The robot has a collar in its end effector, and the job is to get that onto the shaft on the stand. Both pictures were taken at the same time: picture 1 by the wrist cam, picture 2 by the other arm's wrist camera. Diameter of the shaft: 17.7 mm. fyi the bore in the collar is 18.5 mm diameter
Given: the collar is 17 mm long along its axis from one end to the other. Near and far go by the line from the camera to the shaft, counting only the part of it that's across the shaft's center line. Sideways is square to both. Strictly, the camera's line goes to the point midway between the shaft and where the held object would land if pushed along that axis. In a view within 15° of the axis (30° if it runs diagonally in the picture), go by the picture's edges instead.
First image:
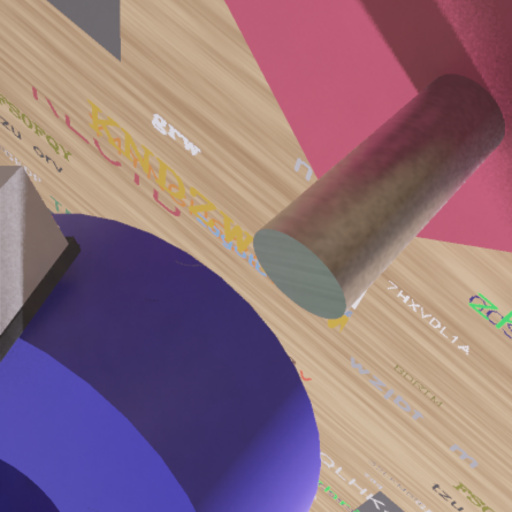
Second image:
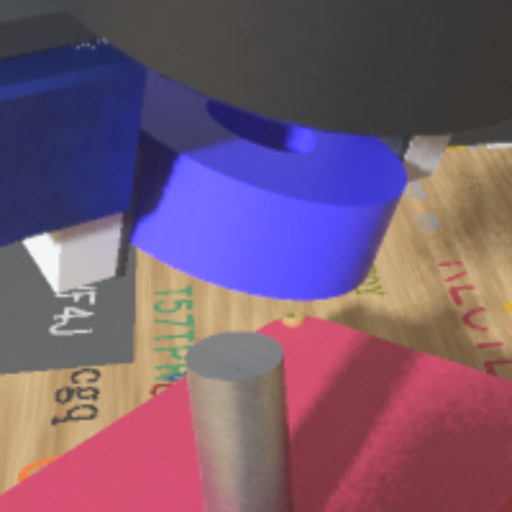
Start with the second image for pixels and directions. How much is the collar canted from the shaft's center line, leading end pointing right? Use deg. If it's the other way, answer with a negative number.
-22

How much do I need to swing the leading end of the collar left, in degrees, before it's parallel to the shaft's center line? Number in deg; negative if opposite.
-22

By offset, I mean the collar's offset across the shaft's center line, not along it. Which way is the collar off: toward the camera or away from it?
Away from the camera, 3 mm.

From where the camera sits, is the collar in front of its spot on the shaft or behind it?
behind

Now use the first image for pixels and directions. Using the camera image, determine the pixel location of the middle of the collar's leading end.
(132, 400)

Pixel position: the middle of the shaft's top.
(298, 275)

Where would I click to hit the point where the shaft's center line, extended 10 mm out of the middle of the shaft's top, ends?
(245, 326)

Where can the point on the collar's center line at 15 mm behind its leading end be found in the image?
(15, 505)

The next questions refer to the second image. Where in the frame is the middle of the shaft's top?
(234, 355)

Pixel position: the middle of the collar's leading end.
(231, 216)

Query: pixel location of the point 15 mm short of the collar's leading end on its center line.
(258, 135)

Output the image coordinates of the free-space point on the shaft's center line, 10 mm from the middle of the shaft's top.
(229, 305)

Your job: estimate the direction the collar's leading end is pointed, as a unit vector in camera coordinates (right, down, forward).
[-0.37, 0.75, 0.55]

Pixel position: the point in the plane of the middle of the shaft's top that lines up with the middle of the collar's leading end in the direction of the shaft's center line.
(243, 346)

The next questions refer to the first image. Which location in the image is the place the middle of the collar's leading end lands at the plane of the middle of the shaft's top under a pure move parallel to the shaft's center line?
(286, 257)

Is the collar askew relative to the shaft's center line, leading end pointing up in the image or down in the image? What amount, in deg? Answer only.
0°
